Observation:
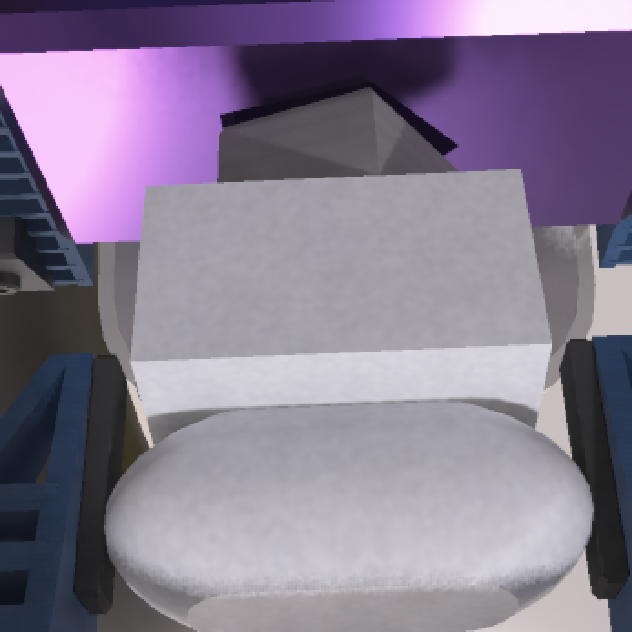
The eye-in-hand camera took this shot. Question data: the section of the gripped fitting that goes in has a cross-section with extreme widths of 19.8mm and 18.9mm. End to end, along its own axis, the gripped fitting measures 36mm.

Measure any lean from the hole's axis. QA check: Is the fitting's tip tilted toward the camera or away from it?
The tip is tilted 12° away from the camera.
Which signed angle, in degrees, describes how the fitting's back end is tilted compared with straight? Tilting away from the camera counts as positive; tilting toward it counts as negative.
-12°
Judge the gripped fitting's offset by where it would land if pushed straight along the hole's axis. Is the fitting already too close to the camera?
Yes
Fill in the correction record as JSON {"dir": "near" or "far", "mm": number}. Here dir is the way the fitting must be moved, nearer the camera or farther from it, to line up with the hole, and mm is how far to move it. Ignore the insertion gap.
{"dir": "far", "mm": 3}
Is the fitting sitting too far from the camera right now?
No
